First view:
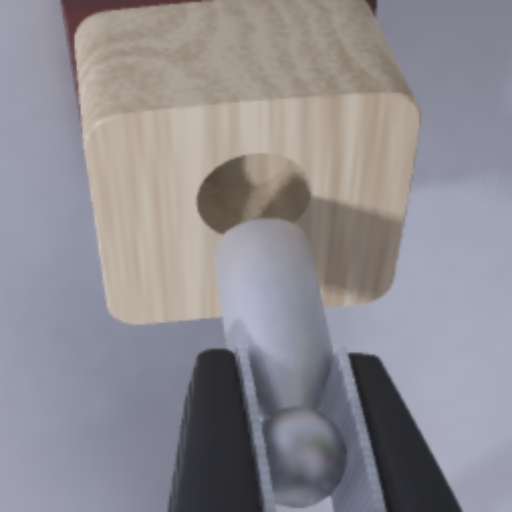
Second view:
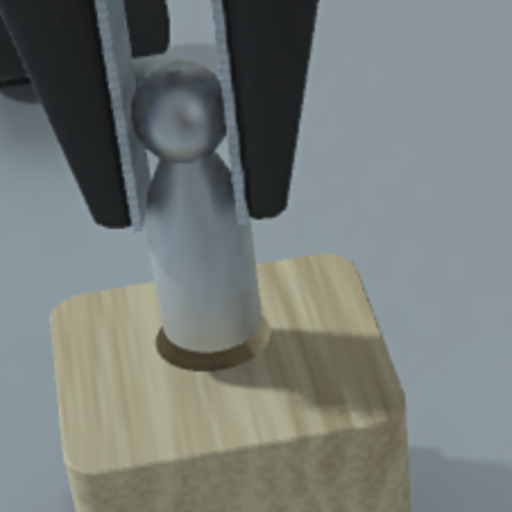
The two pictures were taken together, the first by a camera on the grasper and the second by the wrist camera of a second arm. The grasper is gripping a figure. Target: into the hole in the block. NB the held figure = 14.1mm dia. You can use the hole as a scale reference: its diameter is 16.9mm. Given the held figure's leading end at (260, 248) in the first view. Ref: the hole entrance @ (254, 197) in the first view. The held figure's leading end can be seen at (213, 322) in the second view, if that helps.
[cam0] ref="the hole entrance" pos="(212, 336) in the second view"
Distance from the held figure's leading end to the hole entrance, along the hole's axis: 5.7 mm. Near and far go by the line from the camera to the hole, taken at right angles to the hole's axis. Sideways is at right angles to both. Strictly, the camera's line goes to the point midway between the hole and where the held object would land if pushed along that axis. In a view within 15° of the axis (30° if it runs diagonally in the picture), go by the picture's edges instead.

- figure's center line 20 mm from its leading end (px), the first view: (282, 364)
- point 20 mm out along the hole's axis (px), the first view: (278, 302)
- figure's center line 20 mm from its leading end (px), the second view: (195, 204)
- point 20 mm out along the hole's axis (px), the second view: (195, 217)
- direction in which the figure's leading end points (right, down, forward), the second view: [0.10, 0.71, 0.70]
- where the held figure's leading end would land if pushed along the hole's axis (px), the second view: (217, 355)
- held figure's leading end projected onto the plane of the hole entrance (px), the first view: (254, 221)
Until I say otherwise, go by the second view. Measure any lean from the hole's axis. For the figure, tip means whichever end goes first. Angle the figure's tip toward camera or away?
toward
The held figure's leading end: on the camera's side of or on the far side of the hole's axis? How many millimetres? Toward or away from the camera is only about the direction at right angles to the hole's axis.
4.7 mm to the camera's side
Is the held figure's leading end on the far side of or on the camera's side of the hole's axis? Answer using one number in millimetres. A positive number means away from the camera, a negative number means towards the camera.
-4.7
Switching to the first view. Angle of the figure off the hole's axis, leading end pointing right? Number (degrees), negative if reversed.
1
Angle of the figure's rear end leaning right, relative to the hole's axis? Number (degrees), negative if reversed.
-1
